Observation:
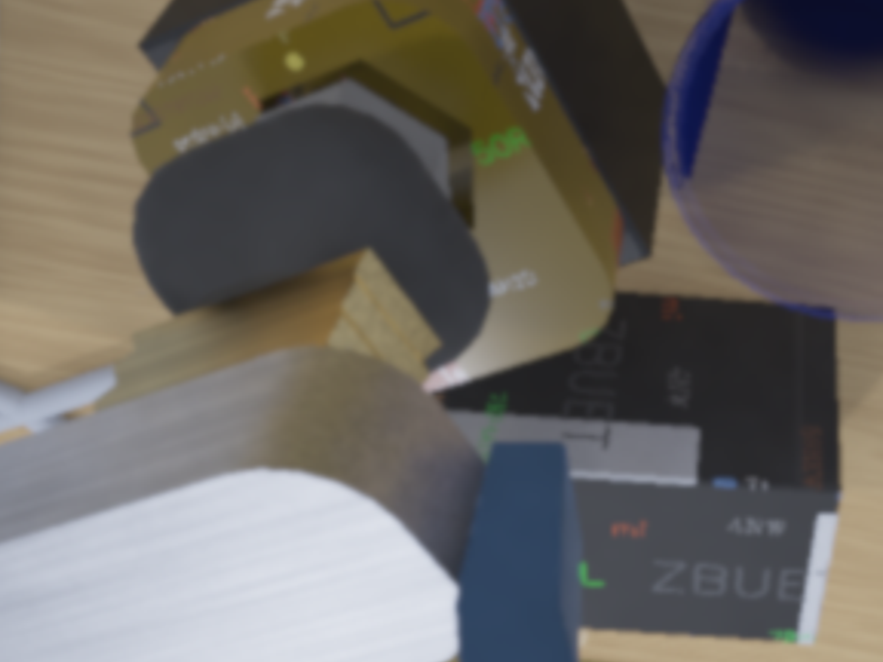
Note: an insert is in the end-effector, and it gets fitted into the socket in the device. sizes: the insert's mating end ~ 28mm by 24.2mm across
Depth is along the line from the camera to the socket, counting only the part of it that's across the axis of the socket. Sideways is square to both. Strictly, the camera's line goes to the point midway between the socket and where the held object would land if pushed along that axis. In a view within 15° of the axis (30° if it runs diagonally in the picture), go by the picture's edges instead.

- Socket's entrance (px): [370, 167]
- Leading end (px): [359, 170]
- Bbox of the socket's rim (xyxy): [260, 63, 474, 258]
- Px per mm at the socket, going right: 7.9
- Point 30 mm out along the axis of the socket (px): [311, 306]
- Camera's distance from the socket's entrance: 18.1 cm
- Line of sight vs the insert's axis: 36.9 deg
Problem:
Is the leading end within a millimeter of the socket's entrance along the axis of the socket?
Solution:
Yes
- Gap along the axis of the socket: 0.1 cm
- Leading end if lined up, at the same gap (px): [369, 169]
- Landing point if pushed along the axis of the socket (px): [360, 167]
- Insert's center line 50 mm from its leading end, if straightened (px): [247, 427]
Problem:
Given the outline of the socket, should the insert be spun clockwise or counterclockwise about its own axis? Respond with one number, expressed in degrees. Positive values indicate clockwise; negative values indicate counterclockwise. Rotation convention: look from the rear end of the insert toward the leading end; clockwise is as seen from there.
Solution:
0.0
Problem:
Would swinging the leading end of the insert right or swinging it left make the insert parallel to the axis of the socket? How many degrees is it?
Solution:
0.0 deg
